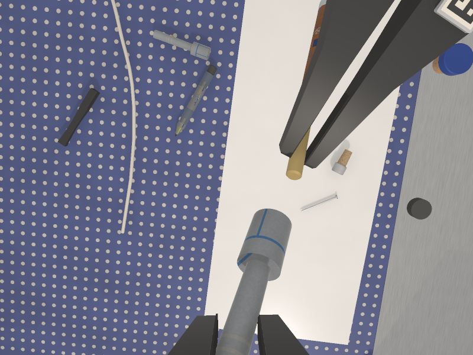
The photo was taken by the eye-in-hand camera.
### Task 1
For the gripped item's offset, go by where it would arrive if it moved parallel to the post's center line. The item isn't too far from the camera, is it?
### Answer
No, it isn't.

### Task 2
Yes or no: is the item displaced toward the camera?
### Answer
Yes

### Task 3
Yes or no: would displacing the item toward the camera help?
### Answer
No

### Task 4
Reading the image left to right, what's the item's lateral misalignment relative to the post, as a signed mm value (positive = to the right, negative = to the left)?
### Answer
-4.9 mm

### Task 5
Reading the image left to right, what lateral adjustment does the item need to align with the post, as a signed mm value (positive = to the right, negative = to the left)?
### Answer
+4.9 mm

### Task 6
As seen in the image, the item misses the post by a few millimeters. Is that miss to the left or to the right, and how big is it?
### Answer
To the left, 4.9 mm

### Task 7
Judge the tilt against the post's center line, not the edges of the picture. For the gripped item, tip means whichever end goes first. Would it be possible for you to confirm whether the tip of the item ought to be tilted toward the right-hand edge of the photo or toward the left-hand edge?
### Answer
It ought to be tilted toward the left-hand edge.

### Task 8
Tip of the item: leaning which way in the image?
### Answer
Right

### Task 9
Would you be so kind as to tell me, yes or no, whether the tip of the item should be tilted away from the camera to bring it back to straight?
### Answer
No

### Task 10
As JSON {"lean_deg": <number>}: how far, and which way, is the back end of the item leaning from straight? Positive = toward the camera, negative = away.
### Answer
{"lean_deg": 15}

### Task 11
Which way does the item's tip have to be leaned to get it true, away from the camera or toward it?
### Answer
Toward
